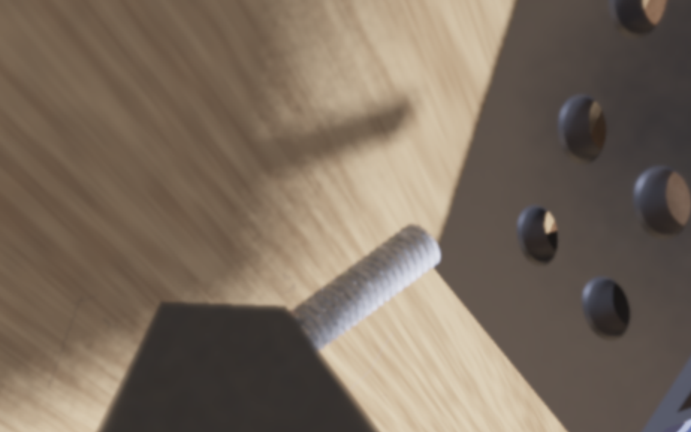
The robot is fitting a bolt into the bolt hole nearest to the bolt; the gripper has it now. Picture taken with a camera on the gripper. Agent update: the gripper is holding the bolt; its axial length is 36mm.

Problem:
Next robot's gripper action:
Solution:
Tilt the bolt's back end 20 degrees toward the top of the picture, pivoting on its tip. Shift the bolt 2.4 mm toward the bottom of the picture and 1.3 mm nearer to the camera. Then slide it straight in.
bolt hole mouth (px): (537, 235)
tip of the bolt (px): (422, 243)
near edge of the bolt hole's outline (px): (555, 231)
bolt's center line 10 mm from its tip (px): (359, 290)
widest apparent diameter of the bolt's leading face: 49 px
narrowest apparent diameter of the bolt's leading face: 25 px
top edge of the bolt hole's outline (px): (531, 208)
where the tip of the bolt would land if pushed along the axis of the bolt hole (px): (526, 217)
